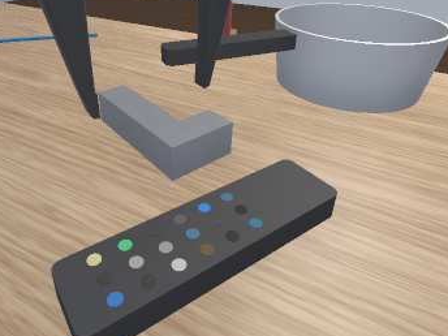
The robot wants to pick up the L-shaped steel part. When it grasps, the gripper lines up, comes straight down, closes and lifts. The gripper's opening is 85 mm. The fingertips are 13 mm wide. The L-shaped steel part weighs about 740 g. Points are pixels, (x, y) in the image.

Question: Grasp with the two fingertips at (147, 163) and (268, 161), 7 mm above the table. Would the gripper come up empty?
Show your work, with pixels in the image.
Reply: Way in: clear.
The fingers overlap it by 20 mm from their tips.
They meet a corner or a slope.
That's too steep for friction to hold.
Answer: Yes.
